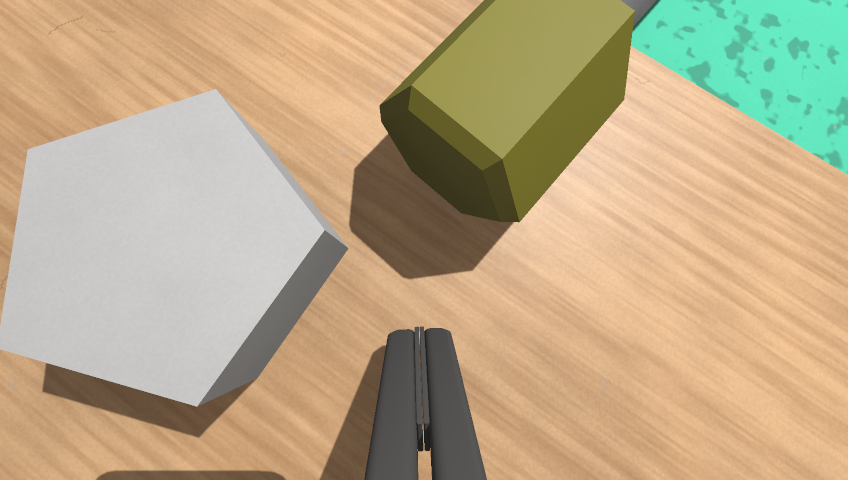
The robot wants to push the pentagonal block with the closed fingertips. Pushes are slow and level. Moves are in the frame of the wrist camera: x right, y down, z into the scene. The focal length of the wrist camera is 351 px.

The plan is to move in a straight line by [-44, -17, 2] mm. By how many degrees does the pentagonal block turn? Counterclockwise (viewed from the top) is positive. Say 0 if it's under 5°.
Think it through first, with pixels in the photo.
The push goes from [419, 339] to [251, 272].
In the photo, it goes mostly left.
The center of mass is at [193, 247]. Projected to the push's height, it's at [207, 250].
The push's line passes through the center of mass.
Pushing left, through the center of mass, slides it with almost no turn.
Answer: 0

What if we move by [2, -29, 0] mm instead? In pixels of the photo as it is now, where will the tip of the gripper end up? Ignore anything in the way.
[428, 226]

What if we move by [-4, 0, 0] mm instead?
[405, 339]
